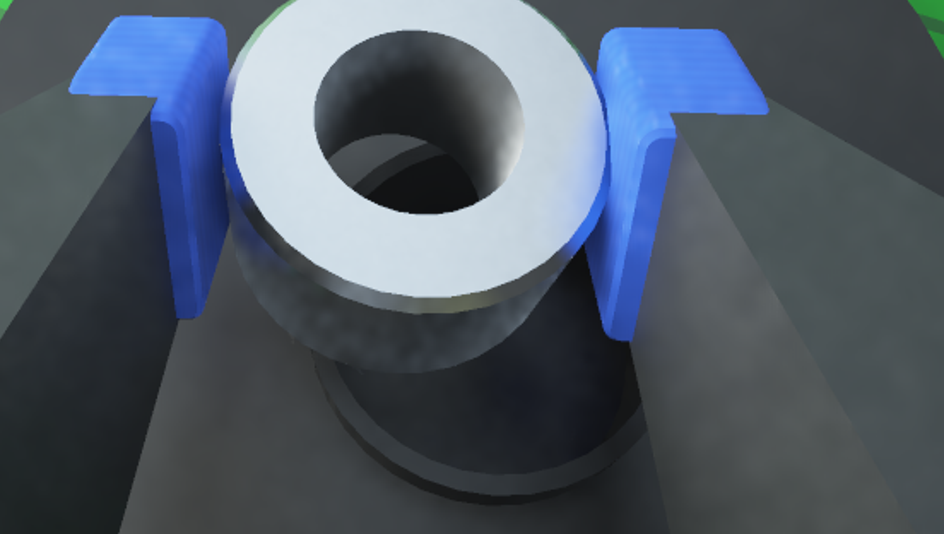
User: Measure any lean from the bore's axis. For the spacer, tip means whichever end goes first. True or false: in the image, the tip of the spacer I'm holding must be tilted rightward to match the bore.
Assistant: True
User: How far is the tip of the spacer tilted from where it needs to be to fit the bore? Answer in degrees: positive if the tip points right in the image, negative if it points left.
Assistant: -6°
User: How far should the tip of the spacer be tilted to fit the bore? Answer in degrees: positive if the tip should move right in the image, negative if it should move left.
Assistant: +6°
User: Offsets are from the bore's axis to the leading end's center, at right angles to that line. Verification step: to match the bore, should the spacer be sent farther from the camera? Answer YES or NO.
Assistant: NO
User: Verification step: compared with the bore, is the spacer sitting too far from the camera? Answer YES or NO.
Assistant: YES
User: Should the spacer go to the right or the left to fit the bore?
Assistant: It should go to the right.
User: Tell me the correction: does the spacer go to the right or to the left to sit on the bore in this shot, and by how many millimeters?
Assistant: To the right, 11.0 millimeters
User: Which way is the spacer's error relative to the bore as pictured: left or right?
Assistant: Left
